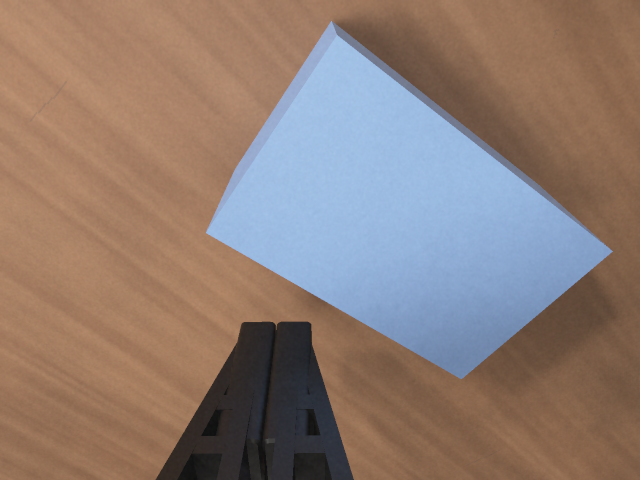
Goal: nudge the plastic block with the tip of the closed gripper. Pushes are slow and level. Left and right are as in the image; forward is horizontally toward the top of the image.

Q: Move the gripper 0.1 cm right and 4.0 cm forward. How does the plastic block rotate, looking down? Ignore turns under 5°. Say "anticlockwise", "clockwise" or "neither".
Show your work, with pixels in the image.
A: The push goes from (278, 348) to (275, 193).
In the image, it goes mostly up.
The center of mass is at (398, 204). Projected to the push's height, it's at (404, 222).
The push's line passes left of the center of mass.
Pushing up, left of the center of mass, turns it clockwise.
Answer: clockwise

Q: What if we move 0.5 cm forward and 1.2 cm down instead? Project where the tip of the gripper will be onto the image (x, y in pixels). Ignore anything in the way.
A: (280, 302)

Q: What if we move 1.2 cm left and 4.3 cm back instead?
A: (241, 462)
